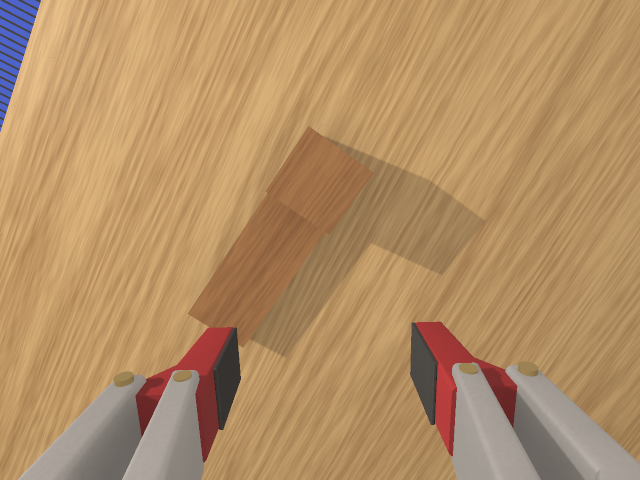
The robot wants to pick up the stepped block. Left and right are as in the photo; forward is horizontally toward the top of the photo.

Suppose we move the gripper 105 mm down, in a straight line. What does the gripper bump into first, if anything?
Nothing

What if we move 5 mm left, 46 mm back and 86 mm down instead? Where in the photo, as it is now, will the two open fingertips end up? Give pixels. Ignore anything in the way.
(265, 349) and (364, 347)

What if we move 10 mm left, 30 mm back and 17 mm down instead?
(228, 396) and (373, 393)

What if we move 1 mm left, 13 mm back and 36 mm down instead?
(254, 336) and (387, 333)
